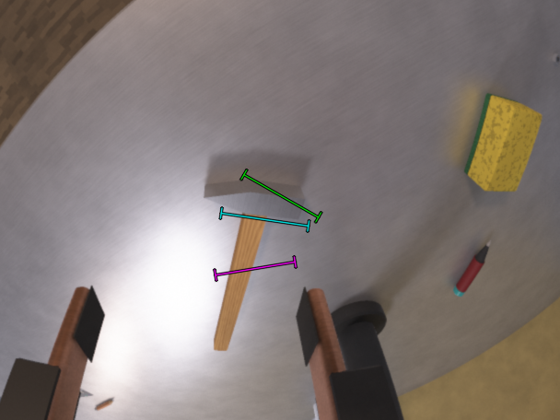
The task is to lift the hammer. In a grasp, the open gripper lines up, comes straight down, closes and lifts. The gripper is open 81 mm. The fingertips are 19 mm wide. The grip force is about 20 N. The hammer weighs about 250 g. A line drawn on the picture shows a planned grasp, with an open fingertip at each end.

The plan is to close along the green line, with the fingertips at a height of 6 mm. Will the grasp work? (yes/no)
no
